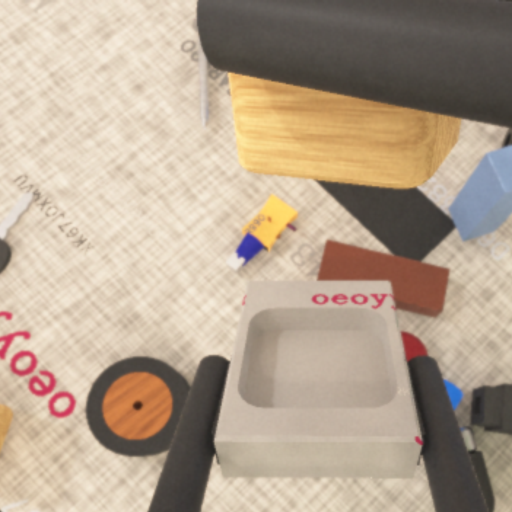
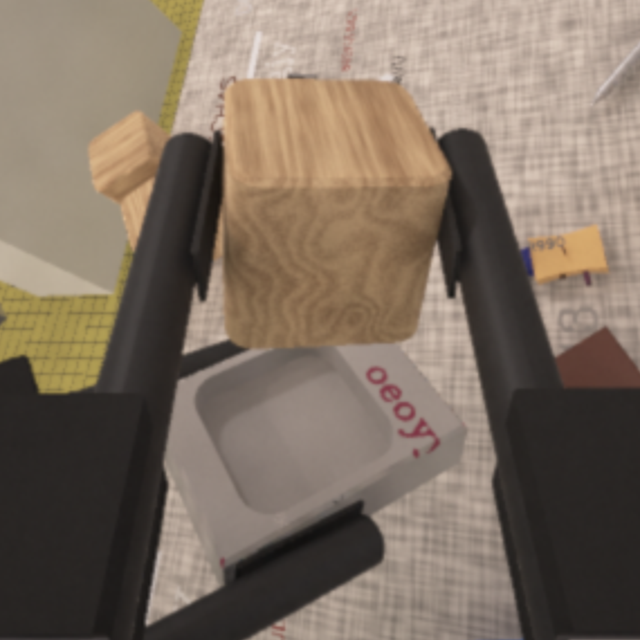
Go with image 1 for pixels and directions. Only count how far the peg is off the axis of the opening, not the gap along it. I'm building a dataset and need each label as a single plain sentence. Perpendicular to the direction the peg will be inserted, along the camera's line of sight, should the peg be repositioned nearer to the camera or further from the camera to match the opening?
It should be repositioned nearer to the camera.
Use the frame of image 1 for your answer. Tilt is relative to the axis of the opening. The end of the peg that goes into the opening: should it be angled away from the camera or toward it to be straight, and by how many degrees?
Away from the camera, 5°
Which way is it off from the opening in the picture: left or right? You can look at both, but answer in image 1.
Right
